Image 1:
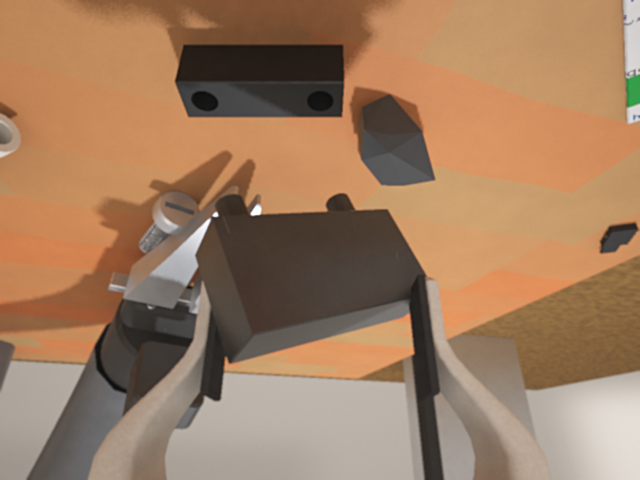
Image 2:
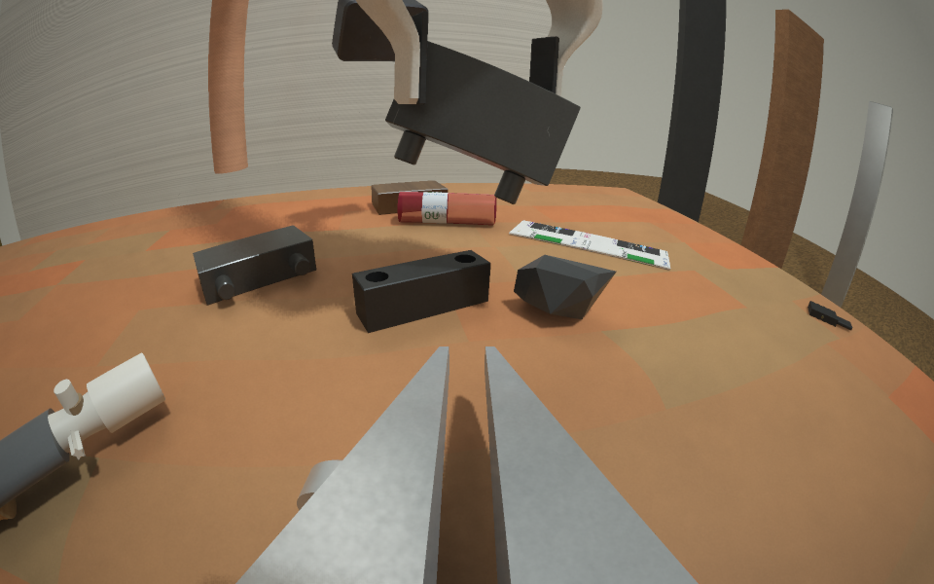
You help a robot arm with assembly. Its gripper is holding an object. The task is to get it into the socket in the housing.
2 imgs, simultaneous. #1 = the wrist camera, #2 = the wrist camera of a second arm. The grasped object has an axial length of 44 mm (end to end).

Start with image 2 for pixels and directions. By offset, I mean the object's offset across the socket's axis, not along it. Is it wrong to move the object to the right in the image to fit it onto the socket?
Yes

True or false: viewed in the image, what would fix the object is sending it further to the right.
False

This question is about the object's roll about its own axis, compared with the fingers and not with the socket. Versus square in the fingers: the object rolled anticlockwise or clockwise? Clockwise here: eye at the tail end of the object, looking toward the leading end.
Clockwise

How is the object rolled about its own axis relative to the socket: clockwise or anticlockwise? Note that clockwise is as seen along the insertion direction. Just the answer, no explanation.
Clockwise

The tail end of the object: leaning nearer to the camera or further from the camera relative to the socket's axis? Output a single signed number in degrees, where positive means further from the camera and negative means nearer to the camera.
11

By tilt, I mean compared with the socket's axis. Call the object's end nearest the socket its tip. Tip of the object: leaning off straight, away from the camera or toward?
Toward

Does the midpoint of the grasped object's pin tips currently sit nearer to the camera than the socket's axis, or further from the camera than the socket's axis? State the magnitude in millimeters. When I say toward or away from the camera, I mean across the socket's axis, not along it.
Nearer, 2.3 mm

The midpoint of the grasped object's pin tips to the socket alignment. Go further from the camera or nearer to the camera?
Further
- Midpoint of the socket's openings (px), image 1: [262, 101]
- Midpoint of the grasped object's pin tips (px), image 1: [287, 201]
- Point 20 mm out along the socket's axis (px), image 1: [258, 145]
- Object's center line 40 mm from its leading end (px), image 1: [338, 311]
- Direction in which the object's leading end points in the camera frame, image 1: [-0.39, -0.81, 0.43]
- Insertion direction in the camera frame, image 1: [0.00, -0.88, 0.47]
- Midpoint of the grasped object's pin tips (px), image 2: [454, 180]
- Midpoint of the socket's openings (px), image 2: [423, 267]
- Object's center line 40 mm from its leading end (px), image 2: [495, 84]
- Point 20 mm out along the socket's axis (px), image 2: [423, 220]
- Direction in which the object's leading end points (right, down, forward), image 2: [-0.37, 0.89, 0.25]
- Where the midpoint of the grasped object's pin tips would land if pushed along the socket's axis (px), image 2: [452, 269]
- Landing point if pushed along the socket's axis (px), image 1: [291, 117]

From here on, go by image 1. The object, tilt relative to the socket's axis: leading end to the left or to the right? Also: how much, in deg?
Left, 23°
